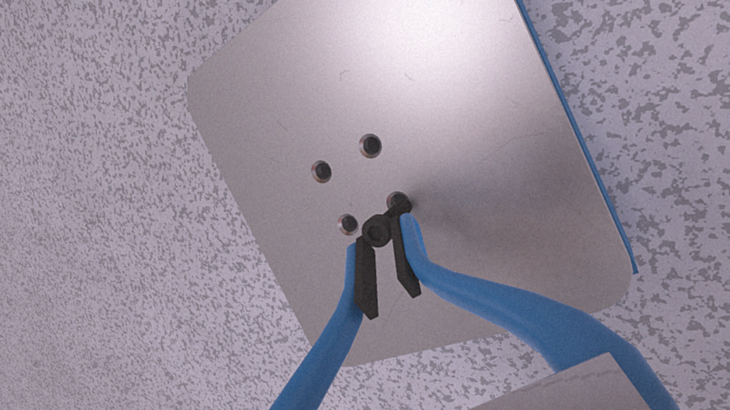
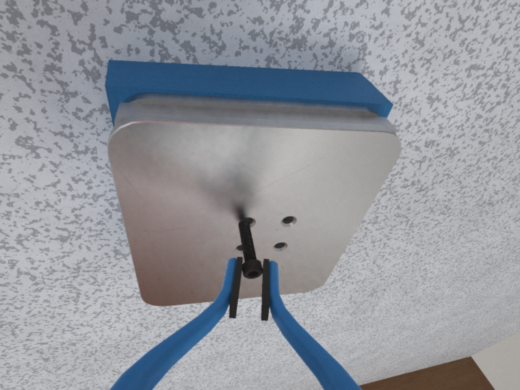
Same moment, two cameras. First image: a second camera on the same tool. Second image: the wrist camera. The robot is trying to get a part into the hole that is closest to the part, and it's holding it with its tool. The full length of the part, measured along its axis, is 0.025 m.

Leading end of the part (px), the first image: (404, 206)
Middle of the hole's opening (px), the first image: (398, 203)
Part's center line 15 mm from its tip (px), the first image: (388, 221)
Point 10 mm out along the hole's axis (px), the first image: (387, 212)
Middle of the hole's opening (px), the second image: (247, 223)
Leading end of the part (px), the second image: (243, 223)
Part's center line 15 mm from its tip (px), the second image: (249, 251)
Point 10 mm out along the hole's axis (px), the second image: (251, 241)
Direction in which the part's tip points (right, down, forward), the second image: [-0.18, -0.69, 0.70]
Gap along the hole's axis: 1.5 mm
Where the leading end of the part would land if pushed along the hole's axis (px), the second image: (243, 221)
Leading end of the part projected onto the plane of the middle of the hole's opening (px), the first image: (406, 205)

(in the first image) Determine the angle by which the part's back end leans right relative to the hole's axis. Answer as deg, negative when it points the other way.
0

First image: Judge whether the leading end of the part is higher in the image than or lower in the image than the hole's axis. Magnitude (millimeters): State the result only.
0.3 mm lower
